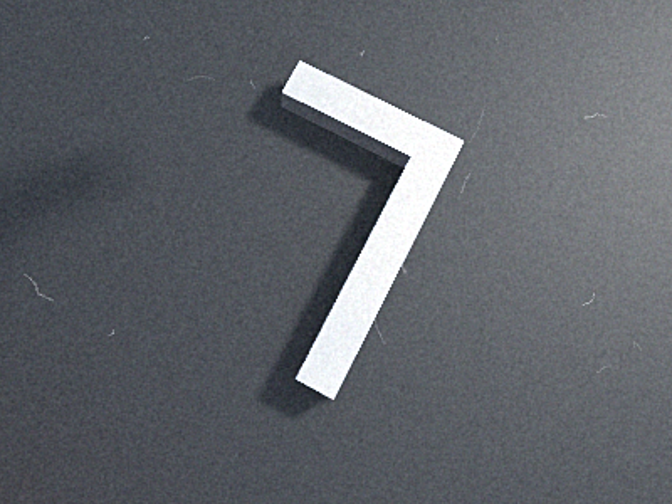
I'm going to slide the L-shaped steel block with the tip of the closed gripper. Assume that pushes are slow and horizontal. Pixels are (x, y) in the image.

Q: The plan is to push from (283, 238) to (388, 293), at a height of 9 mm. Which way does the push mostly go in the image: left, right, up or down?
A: right

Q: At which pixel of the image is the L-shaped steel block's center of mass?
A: (370, 208)

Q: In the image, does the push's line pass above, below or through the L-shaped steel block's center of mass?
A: Below it

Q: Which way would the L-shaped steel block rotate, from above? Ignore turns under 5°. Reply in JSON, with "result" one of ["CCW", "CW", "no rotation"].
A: {"result": "CCW"}
